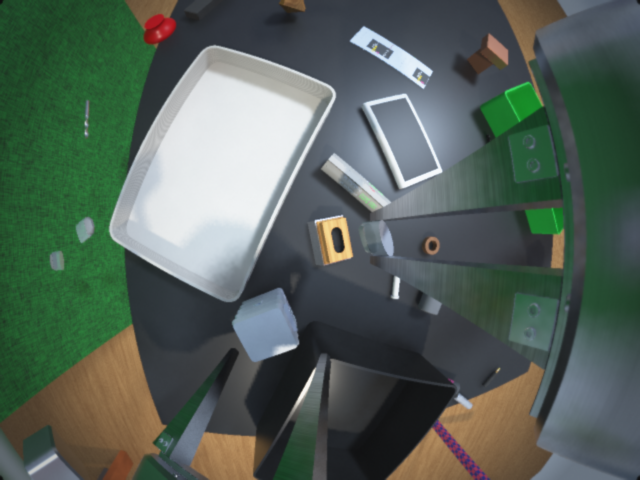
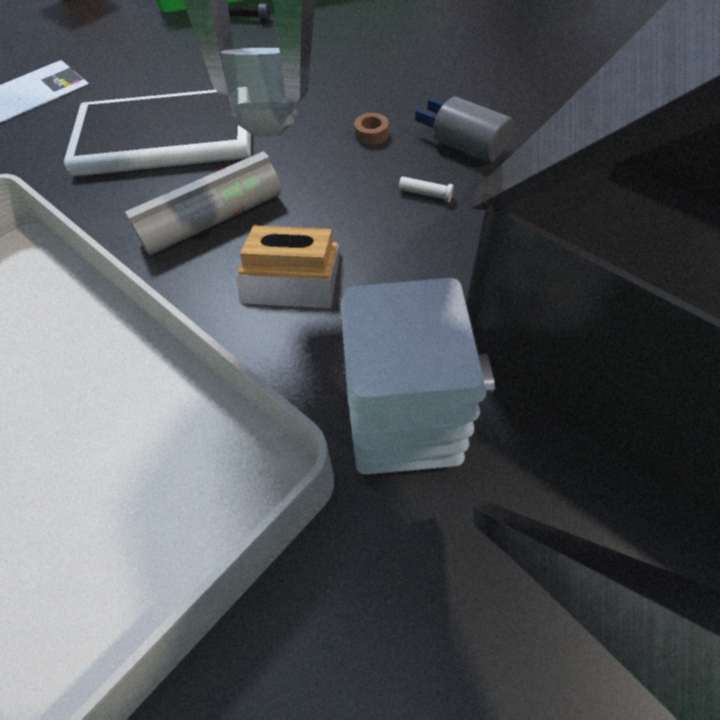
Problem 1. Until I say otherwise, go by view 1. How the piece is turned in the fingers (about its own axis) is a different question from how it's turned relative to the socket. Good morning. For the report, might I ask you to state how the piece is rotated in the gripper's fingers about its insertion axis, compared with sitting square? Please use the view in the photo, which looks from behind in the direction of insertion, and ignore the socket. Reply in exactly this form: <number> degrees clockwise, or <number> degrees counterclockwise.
21 degrees counterclockwise
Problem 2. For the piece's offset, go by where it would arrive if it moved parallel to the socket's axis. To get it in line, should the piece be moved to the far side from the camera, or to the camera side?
To the far side from the camera, 3.0 mm.
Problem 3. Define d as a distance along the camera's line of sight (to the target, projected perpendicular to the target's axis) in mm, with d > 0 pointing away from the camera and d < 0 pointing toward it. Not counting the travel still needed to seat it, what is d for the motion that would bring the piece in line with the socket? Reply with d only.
3.0
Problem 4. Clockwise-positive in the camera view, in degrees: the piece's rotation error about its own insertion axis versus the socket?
-9°
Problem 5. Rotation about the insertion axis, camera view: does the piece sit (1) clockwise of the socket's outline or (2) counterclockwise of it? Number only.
2
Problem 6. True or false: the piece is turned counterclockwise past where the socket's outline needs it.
True
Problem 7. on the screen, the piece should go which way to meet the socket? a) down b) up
a
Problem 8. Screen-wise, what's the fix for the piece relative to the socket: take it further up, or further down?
Take it further down on the screen.
